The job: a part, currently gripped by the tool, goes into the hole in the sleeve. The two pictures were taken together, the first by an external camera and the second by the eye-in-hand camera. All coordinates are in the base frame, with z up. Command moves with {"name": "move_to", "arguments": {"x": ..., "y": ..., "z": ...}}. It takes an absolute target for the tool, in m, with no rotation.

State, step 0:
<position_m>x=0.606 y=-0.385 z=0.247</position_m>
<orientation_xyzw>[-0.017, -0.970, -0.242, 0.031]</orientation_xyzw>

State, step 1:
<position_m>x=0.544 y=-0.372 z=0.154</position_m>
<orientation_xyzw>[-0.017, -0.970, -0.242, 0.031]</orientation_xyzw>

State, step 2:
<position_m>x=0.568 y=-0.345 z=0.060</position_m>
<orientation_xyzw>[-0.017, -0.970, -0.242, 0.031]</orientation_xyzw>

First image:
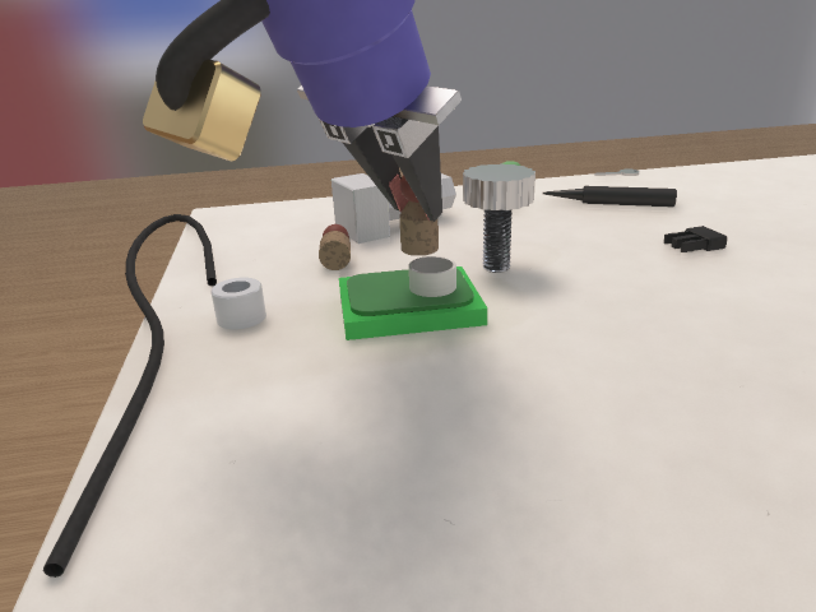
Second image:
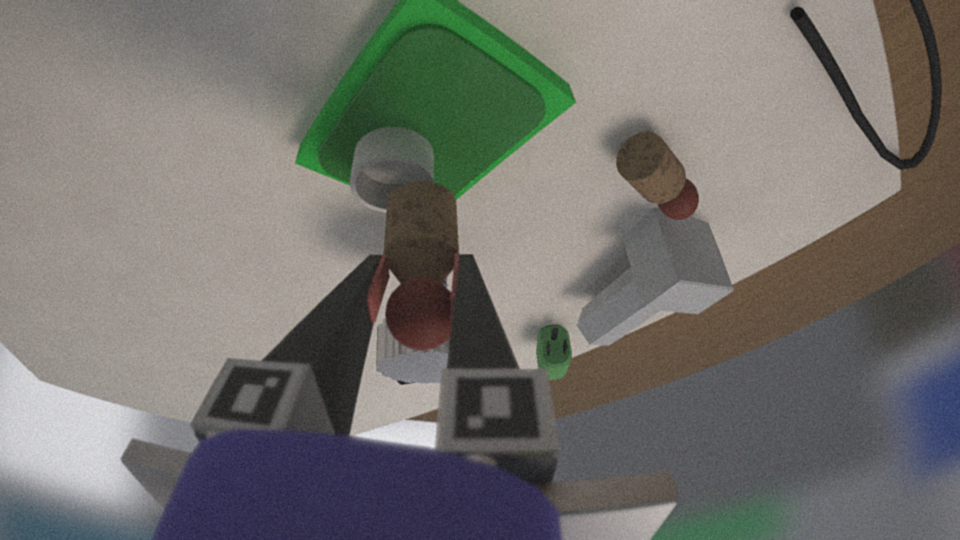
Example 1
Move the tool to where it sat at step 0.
{"name": "move_to", "arguments": {"x": 0.606, "y": -0.385, "z": 0.247}}

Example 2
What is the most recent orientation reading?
[-0.017, -0.970, -0.242, 0.031]

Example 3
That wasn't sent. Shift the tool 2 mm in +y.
{"name": "move_to", "arguments": {"x": 0.568, "y": -0.343, "z": 0.060}}
